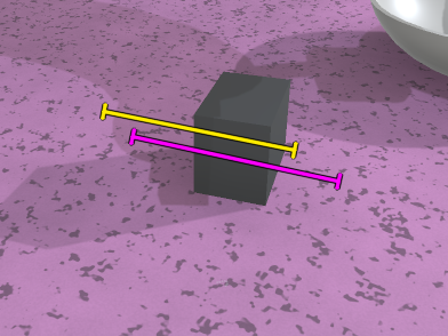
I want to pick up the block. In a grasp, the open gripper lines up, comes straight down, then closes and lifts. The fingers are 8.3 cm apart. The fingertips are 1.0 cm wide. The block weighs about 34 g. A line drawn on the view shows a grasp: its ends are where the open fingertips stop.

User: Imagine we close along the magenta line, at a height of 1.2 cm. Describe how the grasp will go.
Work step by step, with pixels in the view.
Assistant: Open fingertips: [132, 136] and [338, 181]
Way in: clear.
The fingers overlap it by 2.2 cm from their tips.
Width at the pads: 2.7 cm
Once gripped, the pads press on it head-on.
Weight: about 34 g
Center of mass: [243, 134], 1.1 cm horizontally from the middle of where it's gripped
The pads can hold that.
Answer: It's held firmly, and lifts cleanly.
